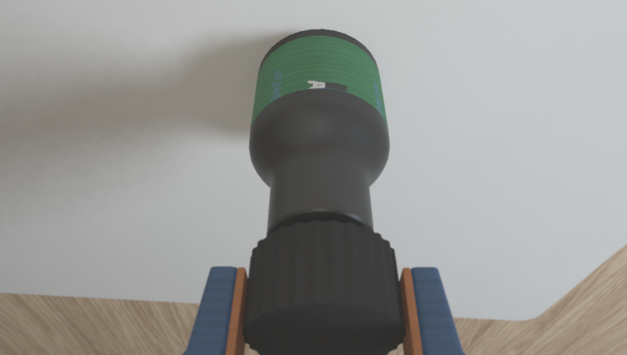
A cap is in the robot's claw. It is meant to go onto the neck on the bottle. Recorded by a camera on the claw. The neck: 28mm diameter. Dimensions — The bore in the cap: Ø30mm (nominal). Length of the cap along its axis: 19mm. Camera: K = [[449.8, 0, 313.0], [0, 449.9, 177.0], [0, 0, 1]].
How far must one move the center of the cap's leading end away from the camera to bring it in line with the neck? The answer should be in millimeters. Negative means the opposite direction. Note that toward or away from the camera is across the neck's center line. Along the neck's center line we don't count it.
0.7
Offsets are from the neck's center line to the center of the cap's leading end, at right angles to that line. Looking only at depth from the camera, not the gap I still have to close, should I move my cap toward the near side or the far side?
Toward the far side.
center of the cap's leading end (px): (322, 262)
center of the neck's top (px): (320, 242)
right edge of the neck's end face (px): (372, 241)
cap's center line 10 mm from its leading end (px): (323, 300)
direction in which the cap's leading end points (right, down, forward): [0.00, -0.75, 0.66]
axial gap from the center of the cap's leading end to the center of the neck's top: 6.3 mm
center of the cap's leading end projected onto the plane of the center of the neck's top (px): (322, 240)
